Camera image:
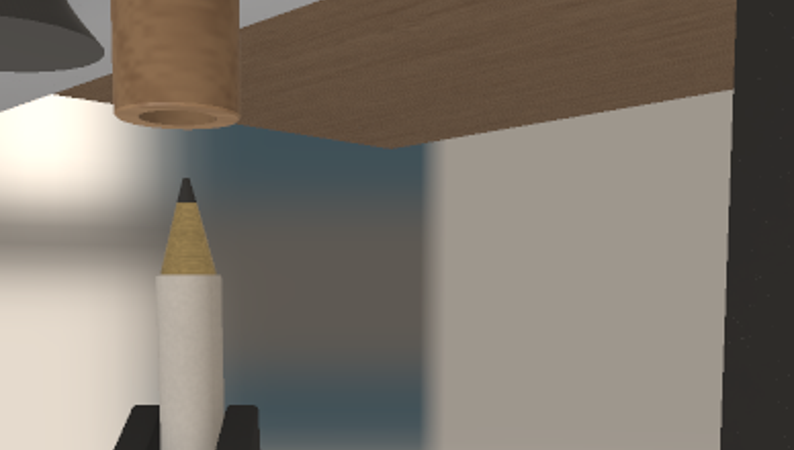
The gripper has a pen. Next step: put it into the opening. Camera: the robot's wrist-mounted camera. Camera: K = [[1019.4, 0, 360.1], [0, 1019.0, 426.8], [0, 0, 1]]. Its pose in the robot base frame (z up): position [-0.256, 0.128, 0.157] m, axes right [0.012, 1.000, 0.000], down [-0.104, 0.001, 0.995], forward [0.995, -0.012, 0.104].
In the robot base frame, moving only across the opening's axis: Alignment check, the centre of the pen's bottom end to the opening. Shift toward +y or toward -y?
-y
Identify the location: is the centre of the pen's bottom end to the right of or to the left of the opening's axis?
right
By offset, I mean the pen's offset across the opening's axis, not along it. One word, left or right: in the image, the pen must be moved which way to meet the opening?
left
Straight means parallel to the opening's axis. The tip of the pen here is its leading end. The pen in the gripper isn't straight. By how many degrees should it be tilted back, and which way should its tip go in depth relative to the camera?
4.6°, tip away from the camera
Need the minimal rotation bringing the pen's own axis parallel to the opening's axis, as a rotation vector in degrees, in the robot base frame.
[0, -5, 0]
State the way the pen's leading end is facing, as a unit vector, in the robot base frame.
[-0.08, 0.01, -1.00]
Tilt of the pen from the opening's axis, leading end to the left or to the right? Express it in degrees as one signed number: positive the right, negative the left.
-0.5
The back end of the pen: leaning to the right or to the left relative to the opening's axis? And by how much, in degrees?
0.5° right
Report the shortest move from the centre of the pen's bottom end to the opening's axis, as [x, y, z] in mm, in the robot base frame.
[-1.1, -1.0, 0.0]
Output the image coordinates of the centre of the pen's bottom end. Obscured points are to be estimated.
(186, 178)
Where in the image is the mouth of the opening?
(177, 118)
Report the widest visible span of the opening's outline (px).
79
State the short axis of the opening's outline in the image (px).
15
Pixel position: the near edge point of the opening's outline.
(177, 110)
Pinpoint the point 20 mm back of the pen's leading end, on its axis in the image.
(189, 302)
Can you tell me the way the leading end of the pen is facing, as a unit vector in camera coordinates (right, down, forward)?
[0.00, -0.98, -0.18]
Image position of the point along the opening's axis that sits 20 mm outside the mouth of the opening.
(180, 244)
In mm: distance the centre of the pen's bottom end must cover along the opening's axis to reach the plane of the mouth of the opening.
9.3 mm
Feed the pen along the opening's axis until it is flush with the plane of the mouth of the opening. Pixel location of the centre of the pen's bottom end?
(185, 119)
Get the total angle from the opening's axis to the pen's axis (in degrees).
4.6
